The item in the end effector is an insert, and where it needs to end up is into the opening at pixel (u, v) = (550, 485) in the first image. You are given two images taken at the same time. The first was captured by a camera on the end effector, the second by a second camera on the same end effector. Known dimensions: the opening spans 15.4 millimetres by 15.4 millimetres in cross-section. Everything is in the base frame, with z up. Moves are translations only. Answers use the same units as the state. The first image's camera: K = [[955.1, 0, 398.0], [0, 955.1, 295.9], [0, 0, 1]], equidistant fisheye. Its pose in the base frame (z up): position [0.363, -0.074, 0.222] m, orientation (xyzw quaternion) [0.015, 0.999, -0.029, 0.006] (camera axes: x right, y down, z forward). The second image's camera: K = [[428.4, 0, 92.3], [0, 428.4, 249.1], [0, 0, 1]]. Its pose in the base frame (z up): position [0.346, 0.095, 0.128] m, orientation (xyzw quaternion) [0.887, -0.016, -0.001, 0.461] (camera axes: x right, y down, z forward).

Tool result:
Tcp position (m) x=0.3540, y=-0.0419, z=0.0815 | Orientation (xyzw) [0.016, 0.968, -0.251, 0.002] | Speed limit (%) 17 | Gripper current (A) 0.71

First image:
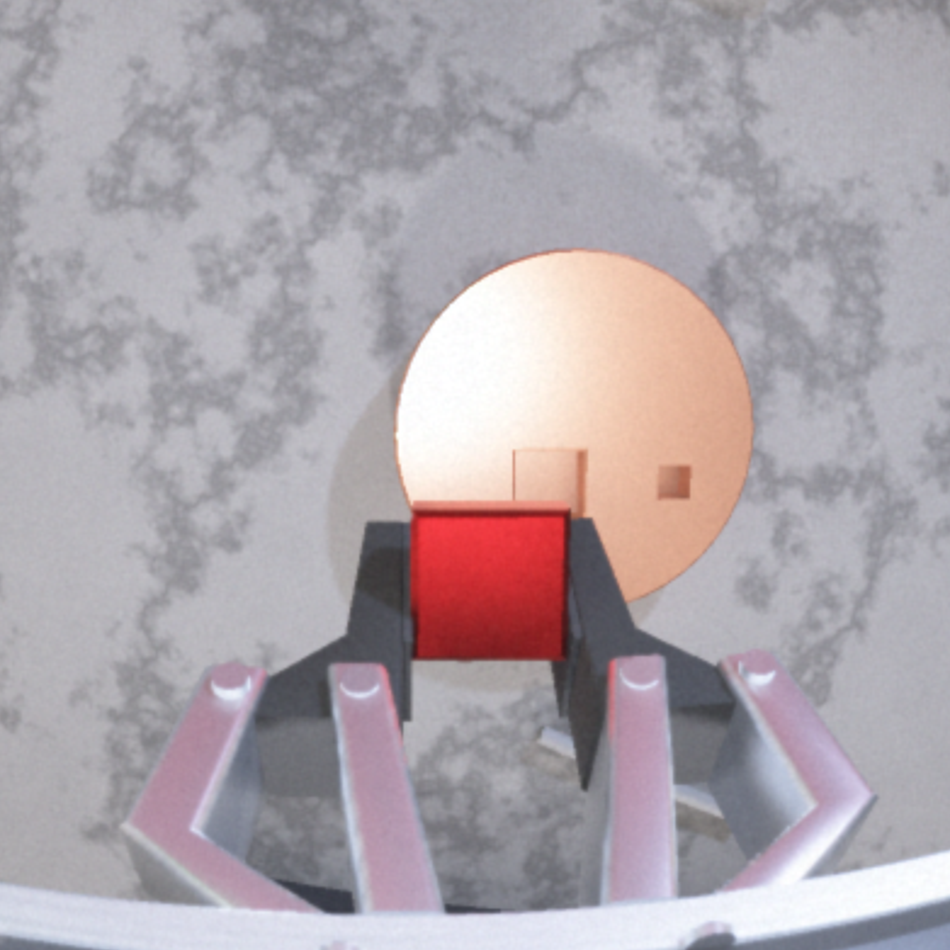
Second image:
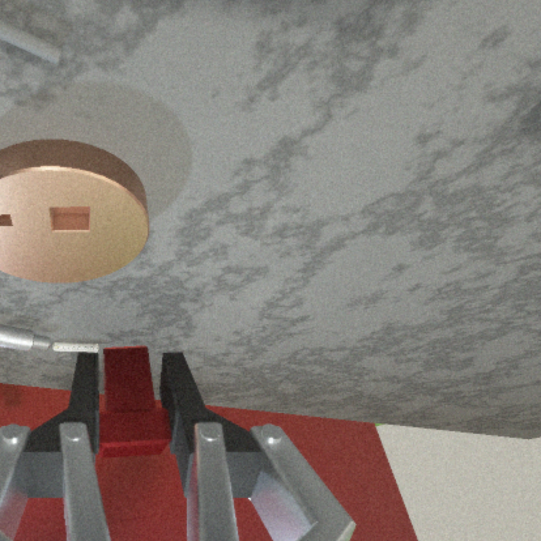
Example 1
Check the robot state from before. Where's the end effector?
x=0.3540, y=-0.0419, z=0.0815
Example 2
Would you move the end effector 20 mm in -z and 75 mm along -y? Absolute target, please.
x=0.3540, y=-0.1169, z=0.0615
